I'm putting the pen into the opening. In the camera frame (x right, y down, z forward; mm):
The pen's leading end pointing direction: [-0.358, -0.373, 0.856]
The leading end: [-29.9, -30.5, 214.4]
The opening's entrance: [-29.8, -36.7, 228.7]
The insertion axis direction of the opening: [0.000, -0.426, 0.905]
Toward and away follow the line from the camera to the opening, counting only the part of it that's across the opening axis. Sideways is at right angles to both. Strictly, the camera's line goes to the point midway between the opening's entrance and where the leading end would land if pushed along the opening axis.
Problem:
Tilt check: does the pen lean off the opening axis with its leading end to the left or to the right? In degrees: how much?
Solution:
left, 18°

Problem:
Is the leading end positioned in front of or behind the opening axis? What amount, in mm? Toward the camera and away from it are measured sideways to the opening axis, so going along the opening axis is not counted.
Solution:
in front, 0.3 mm

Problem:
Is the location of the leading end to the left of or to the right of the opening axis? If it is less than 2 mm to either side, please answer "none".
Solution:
none

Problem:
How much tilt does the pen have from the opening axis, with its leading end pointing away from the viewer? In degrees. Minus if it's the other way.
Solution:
+11
